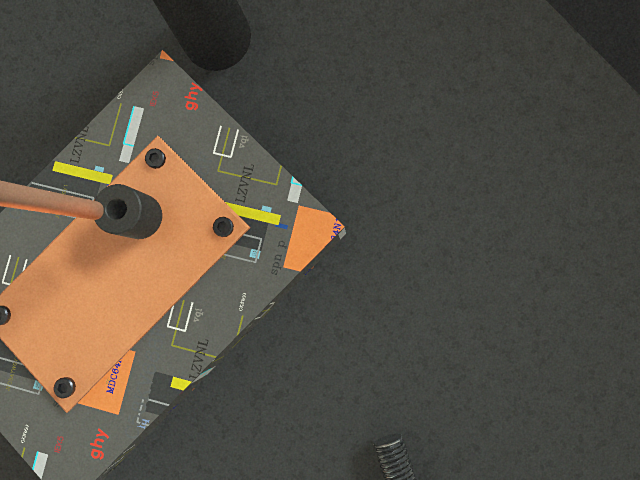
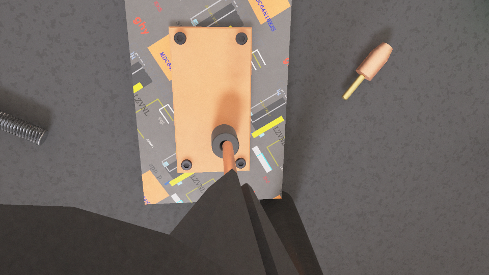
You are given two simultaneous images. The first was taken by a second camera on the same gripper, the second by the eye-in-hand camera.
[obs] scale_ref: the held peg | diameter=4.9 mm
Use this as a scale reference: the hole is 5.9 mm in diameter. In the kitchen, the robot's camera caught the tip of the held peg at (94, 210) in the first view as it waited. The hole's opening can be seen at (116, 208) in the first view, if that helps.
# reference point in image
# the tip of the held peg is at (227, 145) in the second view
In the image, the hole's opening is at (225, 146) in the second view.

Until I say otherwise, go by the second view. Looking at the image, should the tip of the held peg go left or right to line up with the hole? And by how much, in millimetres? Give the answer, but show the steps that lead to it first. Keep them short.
Leading end at (227, 145), hole at (225, 146)
Gap along the axis ≈ 7.3 mm
Pushed straight in, it lands at (226, 141)
Its miss has a component of 1.9 px right
Scale that way ≈ 1.98 px/mm
Offset = 1.9 / 1.98 = 1.0 mm
Final answer: Left, 1.0 mm

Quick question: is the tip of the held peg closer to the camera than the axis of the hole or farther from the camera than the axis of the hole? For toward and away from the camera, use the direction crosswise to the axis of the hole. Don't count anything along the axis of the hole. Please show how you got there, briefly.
The second view: leading end at (227, 145), hole at (225, 146)
The first view: leading end at (94, 210), hole at (116, 208)
Let g be the gap along the axis, d the offset away from the second view's camera, and s the offset to the right in the second view
s ≈ 1.0 mm
In the second view it looks 0.0 mm out along the axis: 0.34 g + 0.94 d - 0.01 s = 0.0
In the first view it looks 4.9 mm out along the axis: 0.45 g - 0.28 d + 0.85 s = 4.9
Solving: g = 7.4 mm, d = -2.6 mm
Final answer: Closer

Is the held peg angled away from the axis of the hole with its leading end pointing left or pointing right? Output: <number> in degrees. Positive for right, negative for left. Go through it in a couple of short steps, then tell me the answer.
Leading end at (227, 145)
30 mm back along its center line: (229, 167)
If it were straight, that would be at (231, 171)
The difference has a component of 1.5 px left
At about 2.55 px/mm, that's 1.5 / 2.55 = 0.6 mm
Its tail end leans asin(0.6 / 30) = 1° that way, so its leading end points right
Final answer: 1

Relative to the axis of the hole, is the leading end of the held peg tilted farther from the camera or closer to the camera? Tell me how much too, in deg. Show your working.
Leading end at (227, 145)
30 mm back along its center line: (229, 167)
If it were straight, that would be at (231, 171)
The difference has a component of 3.4 px closer to the camera
At about 2.34 px/mm, that's 3.4 / 2.34 = 1.5 mm
Its tail end leans asin(1.5 / 30) = 3° that way, so its leading end points farther from the camera
Final answer: Farther, 3 degrees

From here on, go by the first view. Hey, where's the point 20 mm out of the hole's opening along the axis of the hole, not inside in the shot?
(77, 196)

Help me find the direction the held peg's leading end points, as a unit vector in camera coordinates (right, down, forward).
[0.09, 0.04, 1.00]

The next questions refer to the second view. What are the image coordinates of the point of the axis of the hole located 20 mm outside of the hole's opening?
(227, 160)

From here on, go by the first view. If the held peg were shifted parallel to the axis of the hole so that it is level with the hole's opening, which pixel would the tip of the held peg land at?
(107, 214)

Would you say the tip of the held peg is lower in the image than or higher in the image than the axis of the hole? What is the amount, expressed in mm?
Lower, 2.1 mm
